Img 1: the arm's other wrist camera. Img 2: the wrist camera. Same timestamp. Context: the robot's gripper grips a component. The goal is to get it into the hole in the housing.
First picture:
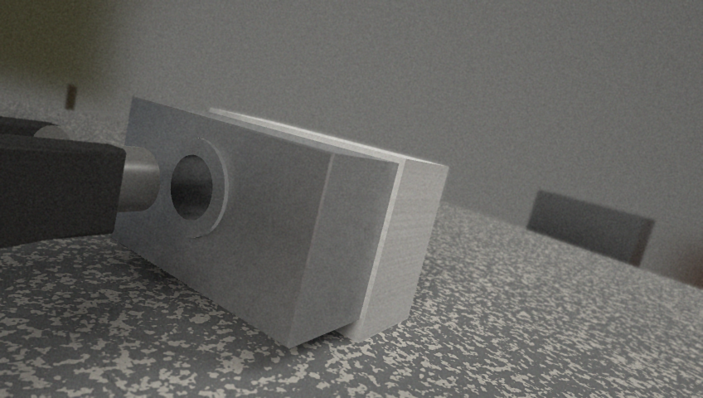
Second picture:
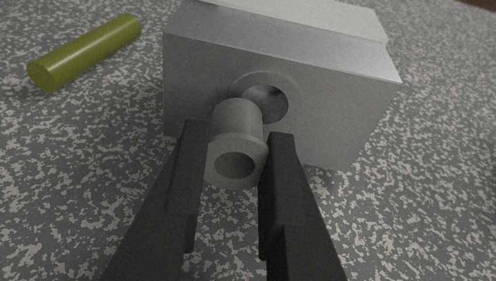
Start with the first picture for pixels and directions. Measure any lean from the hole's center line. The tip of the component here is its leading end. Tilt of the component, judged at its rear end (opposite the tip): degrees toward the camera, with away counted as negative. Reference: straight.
5°
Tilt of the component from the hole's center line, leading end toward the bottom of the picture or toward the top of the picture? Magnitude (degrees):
1° up
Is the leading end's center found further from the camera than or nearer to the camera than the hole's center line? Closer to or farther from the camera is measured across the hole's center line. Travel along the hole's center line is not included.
further
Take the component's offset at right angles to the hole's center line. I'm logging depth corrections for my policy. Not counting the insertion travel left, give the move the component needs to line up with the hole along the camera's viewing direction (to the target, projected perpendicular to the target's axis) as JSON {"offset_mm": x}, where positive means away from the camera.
{"offset_mm": -9}
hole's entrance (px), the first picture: (190, 187)
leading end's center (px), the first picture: (138, 179)
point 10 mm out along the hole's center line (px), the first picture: (158, 186)
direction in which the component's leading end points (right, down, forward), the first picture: [0.47, -0.02, 0.88]
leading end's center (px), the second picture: (237, 118)
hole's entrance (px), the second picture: (263, 105)
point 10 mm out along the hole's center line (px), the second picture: (262, 122)
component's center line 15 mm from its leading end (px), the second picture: (235, 148)
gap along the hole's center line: 10 mm
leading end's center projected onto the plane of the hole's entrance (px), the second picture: (240, 101)
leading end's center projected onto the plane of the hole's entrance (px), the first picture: (171, 180)
